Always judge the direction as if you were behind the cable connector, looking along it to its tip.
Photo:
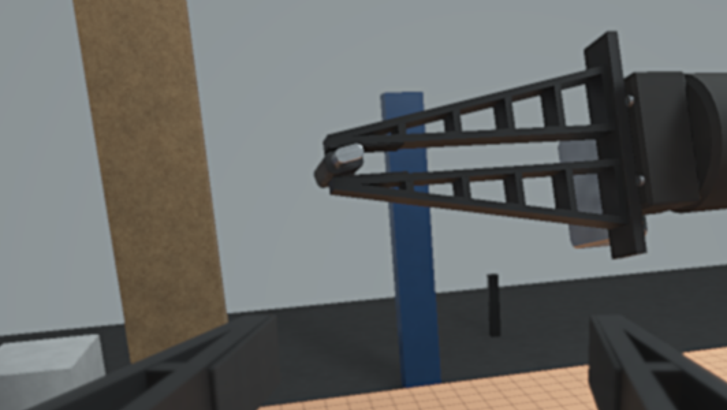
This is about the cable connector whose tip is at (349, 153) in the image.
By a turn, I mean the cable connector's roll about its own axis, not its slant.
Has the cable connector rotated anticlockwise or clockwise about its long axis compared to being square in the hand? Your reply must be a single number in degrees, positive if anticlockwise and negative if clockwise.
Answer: -13
